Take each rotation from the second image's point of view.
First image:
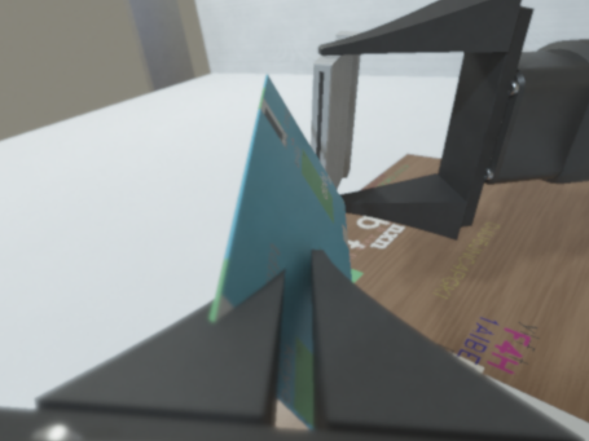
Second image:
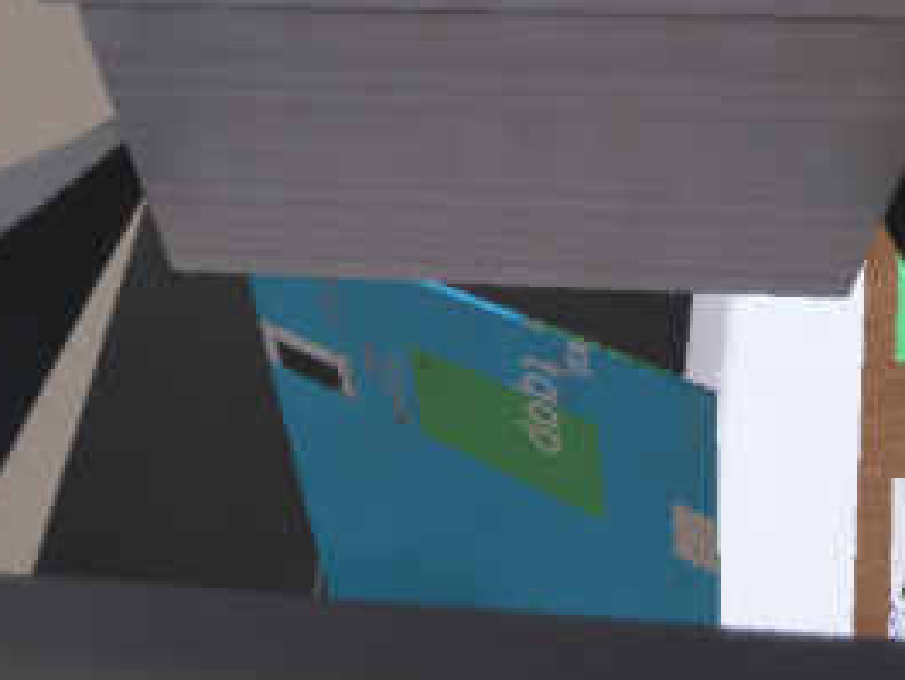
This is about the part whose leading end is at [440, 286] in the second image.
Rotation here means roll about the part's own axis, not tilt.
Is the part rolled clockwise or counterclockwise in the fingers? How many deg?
clockwise, 29°

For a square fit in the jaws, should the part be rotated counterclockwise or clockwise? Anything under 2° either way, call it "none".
counterclockwise
